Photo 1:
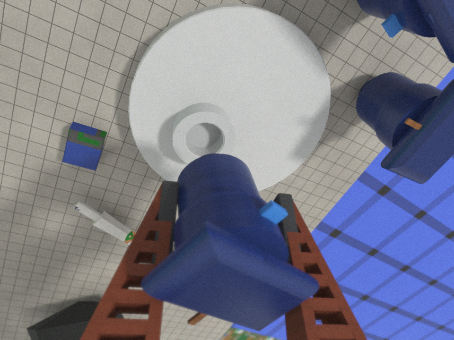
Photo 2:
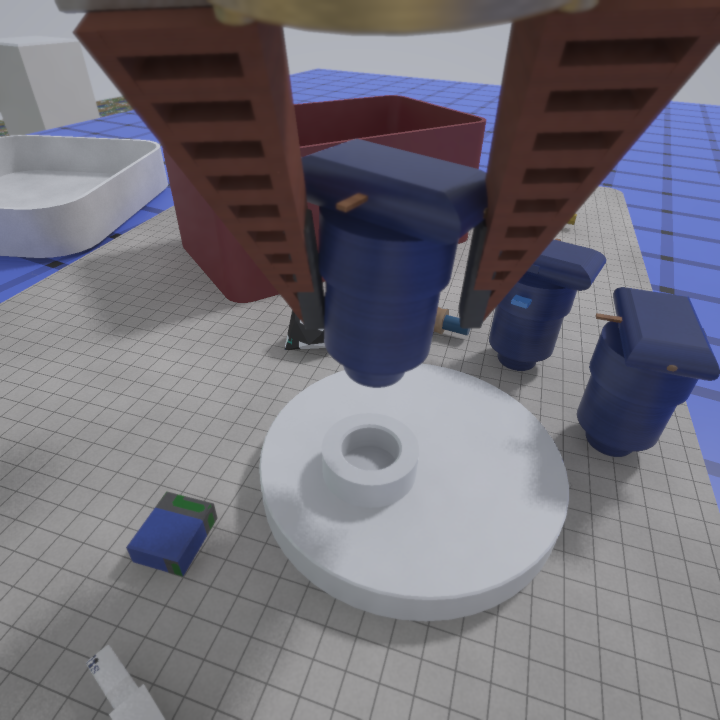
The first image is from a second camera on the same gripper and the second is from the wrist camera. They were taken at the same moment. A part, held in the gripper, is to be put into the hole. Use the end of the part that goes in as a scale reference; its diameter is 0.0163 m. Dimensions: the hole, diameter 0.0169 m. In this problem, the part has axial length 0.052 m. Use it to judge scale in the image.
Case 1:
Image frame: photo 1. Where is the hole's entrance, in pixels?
[204, 141]
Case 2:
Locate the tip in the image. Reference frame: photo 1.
[211, 170]
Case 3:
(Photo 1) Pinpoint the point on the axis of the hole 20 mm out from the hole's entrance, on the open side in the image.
[208, 165]
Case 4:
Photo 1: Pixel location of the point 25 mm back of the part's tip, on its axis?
[222, 218]
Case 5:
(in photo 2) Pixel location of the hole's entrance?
[370, 446]
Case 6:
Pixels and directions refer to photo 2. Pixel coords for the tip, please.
[374, 368]
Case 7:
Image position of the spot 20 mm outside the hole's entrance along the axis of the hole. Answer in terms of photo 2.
[372, 394]
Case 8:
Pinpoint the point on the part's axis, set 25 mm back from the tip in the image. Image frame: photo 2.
[383, 284]
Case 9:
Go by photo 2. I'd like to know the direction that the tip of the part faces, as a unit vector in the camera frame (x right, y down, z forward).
[-0.06, 0.78, 0.63]
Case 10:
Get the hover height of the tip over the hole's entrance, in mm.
27
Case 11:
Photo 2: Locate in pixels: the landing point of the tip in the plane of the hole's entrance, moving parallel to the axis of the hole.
[370, 440]
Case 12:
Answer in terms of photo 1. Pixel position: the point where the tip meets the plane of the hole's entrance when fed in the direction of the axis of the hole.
[205, 136]
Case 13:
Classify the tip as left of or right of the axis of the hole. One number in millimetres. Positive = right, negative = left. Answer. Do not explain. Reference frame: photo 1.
1
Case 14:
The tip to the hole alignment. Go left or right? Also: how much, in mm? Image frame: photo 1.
1 mm left
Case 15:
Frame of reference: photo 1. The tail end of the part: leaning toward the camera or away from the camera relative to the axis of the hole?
Away
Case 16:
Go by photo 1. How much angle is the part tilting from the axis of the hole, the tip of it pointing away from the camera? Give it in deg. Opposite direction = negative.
-2
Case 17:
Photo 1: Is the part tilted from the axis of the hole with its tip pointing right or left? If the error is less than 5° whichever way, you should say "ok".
ok
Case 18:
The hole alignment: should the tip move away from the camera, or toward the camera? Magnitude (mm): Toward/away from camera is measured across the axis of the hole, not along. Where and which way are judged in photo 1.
2 mm away
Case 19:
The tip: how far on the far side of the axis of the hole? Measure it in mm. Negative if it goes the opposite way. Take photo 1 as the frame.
-2
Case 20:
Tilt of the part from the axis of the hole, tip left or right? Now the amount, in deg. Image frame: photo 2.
2° left
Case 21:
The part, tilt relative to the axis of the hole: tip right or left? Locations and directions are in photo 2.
Left
